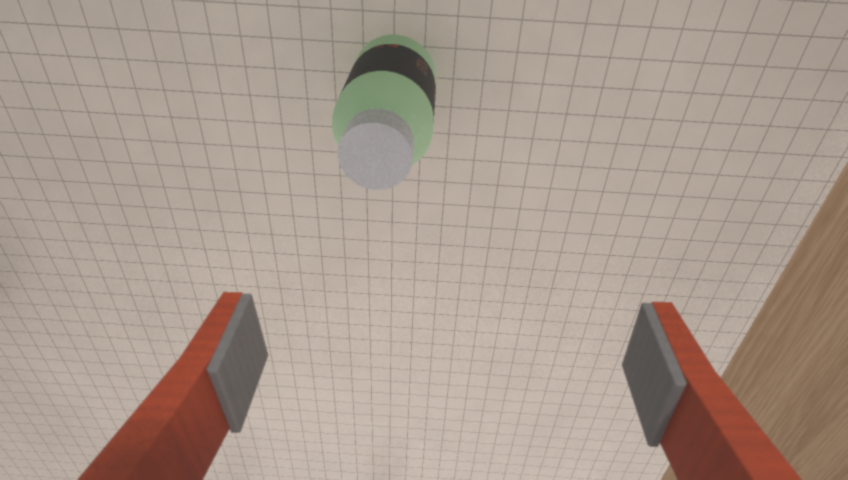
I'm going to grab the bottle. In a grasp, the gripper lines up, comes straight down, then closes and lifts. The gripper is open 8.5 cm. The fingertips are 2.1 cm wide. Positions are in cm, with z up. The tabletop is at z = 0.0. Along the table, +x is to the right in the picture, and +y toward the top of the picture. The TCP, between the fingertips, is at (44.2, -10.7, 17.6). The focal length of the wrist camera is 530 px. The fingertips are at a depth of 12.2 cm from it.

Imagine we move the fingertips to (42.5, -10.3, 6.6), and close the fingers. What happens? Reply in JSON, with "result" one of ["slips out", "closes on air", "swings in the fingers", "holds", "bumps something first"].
{"result": "holds"}

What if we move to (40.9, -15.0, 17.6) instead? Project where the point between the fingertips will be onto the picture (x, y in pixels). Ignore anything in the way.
(320, 432)

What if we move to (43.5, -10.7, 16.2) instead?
(415, 289)
